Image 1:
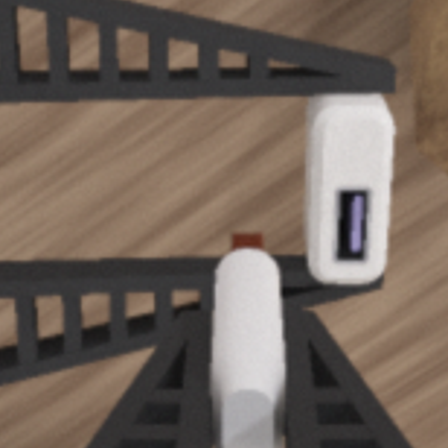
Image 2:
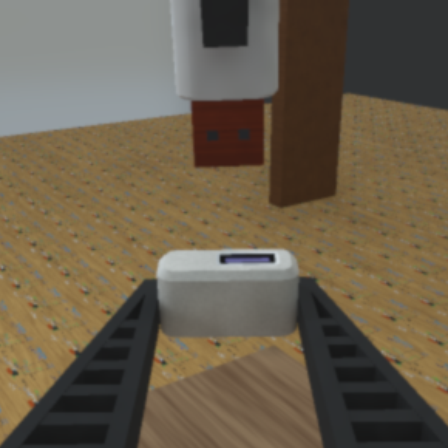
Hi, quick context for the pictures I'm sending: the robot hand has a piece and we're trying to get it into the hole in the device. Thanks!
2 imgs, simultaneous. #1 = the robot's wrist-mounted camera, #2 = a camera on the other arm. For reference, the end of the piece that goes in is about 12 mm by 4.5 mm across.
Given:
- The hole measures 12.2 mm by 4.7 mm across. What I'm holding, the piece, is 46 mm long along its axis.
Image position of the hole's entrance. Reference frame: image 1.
(352, 225)

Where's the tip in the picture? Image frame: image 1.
(247, 271)

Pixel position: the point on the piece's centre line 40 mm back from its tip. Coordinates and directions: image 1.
(248, 409)

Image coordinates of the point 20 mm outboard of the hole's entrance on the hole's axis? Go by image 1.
(365, 274)

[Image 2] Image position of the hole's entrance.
(247, 258)

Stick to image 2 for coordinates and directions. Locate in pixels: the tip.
(228, 162)

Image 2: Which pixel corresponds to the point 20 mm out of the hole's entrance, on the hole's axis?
(247, 172)

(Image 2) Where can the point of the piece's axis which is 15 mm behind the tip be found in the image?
(226, 75)

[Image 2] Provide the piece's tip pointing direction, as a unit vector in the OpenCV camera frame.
[0.04, 0.88, 0.48]

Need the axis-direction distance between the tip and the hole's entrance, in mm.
28.2 mm

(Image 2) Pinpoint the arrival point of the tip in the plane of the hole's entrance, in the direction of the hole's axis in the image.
(230, 301)

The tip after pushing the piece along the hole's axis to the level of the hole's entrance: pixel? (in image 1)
(244, 202)

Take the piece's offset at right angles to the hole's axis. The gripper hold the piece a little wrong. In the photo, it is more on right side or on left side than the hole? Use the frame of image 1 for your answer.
Left side

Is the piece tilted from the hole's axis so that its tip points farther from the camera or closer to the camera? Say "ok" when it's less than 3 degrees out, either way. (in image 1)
ok

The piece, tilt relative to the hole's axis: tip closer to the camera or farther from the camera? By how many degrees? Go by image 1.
farther, 1.0 degrees

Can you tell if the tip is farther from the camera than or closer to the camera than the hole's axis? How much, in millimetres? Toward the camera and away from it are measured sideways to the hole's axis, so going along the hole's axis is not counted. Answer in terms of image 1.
closer, 7.0 mm

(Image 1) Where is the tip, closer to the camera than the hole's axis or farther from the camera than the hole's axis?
closer
